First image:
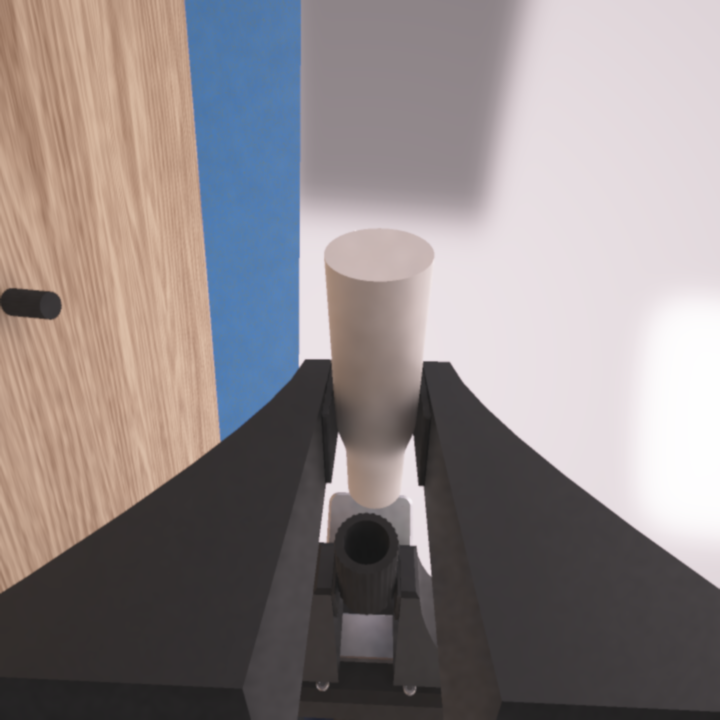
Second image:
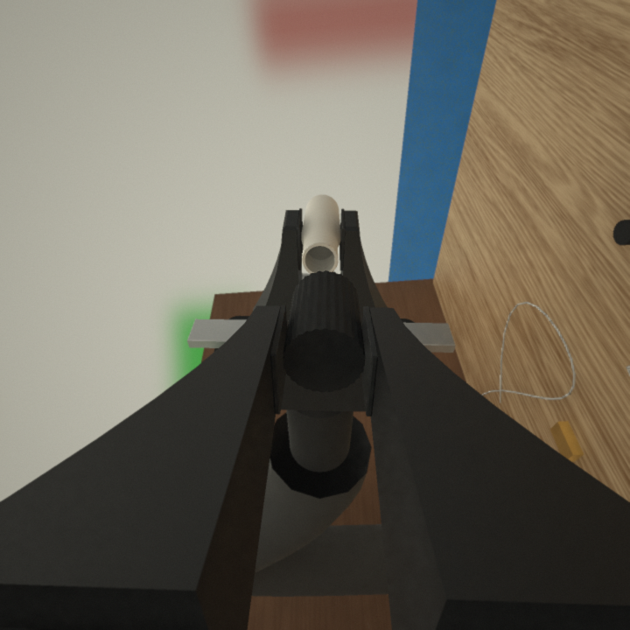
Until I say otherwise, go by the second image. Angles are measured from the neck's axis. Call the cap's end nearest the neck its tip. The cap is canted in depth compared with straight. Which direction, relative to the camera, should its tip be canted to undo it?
Away from the camera
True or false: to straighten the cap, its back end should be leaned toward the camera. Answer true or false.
true
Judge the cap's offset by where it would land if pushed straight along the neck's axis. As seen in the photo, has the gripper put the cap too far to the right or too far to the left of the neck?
It has put it too far to the right.
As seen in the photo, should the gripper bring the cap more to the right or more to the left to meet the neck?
It should bring it more to the left.
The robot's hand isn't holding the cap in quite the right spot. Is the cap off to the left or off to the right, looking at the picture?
It's off to the right.
